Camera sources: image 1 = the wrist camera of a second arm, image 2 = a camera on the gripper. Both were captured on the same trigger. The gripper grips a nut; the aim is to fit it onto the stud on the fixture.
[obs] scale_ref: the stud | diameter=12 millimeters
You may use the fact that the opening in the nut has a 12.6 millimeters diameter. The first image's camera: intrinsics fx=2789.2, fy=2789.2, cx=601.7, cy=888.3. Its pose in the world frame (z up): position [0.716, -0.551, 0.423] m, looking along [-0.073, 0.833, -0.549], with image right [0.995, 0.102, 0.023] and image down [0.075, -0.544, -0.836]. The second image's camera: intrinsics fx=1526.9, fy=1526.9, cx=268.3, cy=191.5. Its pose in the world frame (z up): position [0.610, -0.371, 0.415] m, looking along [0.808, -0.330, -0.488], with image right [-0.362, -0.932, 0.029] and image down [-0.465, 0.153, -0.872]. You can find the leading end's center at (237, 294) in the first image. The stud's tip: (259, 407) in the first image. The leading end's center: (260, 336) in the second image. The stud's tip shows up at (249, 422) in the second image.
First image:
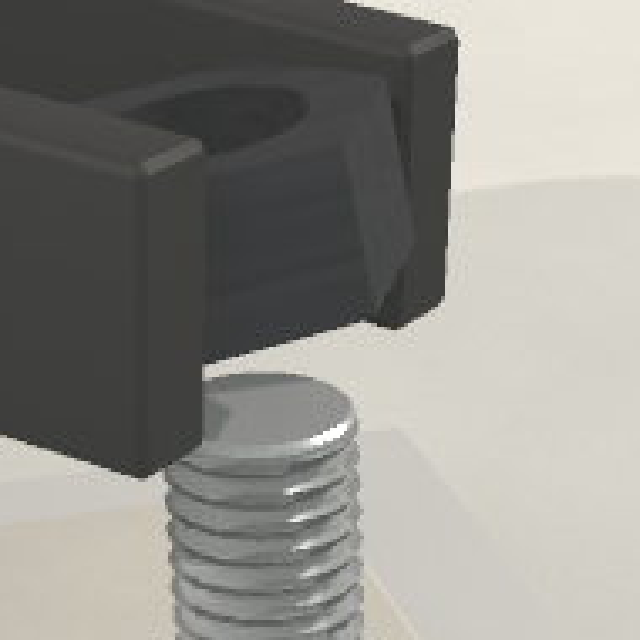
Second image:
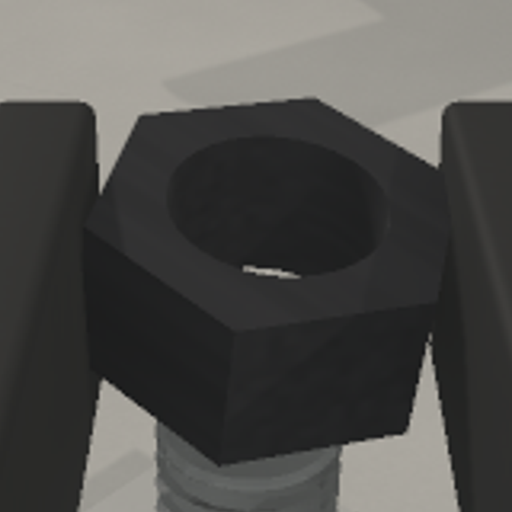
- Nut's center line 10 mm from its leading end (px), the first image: (200, 126)
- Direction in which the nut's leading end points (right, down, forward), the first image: [0.14, 0.83, 0.54]
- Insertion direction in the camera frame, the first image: [-0.02, 0.84, 0.55]
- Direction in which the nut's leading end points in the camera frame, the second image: [-0.10, 0.79, 0.60]
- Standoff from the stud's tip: 7.1 mm
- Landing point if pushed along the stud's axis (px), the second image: (257, 430)
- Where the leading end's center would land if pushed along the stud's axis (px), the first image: (243, 407)
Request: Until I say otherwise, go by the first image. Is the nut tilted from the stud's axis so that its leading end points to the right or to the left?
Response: Right
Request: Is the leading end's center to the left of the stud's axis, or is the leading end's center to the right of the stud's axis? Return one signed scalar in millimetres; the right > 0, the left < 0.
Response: -0.9
